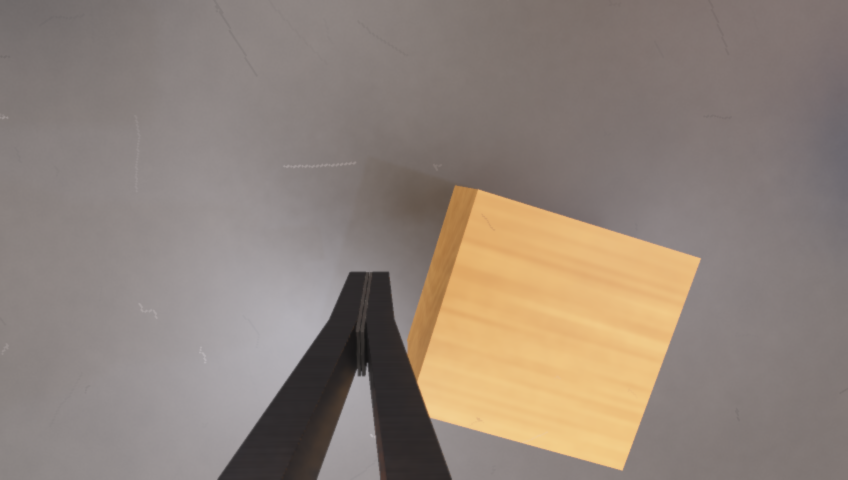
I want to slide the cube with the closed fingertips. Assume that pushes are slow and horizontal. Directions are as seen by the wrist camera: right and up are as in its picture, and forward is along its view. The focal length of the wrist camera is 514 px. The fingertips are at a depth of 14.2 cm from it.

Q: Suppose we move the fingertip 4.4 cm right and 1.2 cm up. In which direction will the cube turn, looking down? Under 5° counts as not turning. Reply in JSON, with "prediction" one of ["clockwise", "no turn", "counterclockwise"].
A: {"prediction": "clockwise"}

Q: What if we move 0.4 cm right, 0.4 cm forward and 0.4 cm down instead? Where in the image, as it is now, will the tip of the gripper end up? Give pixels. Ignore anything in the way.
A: [386, 302]
